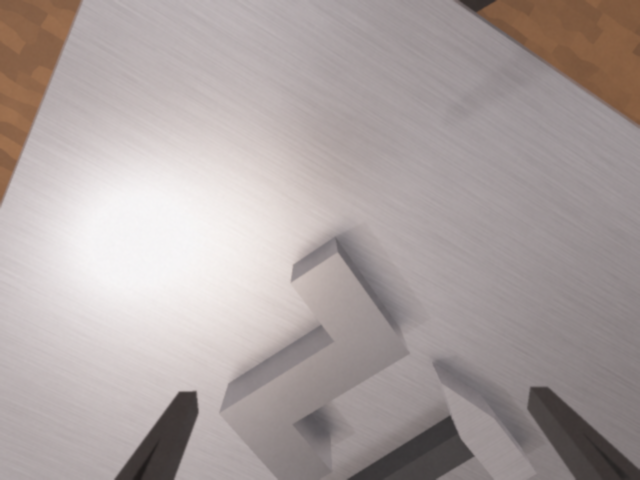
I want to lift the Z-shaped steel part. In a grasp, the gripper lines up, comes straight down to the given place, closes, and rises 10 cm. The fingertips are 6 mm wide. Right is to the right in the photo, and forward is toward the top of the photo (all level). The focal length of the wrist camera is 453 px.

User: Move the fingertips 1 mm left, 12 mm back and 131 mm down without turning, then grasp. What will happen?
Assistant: It slips out as the fingers close.

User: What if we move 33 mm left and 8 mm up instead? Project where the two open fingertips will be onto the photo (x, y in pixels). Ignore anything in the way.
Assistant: [19, 430] and [380, 426]

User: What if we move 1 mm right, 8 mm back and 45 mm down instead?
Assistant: [240, 334] and [465, 332]

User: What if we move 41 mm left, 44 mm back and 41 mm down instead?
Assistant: [113, 440] and [329, 437]

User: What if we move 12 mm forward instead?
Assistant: [193, 352] and [535, 348]
